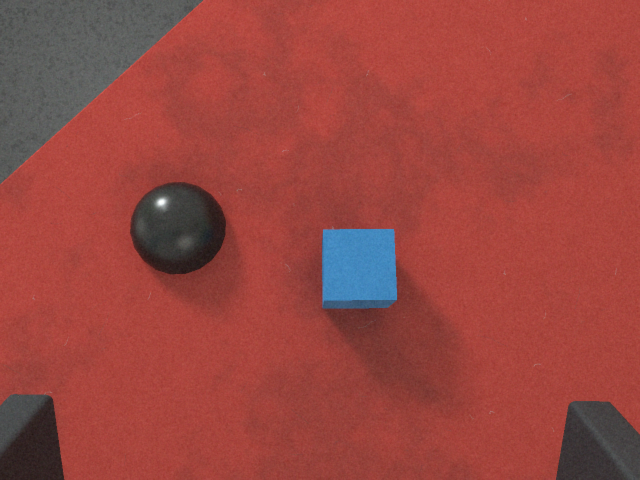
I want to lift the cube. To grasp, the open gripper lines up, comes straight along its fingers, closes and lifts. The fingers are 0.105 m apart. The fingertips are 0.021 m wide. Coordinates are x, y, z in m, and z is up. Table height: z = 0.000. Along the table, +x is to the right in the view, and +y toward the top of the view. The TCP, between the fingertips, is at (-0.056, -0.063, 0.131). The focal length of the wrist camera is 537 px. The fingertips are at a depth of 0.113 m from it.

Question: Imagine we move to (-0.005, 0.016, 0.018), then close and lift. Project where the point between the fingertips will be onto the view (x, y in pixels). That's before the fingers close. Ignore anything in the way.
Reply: (425, 225)

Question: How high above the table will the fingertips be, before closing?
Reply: 0.018 m

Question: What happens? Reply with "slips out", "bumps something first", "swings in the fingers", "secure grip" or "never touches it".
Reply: secure grip
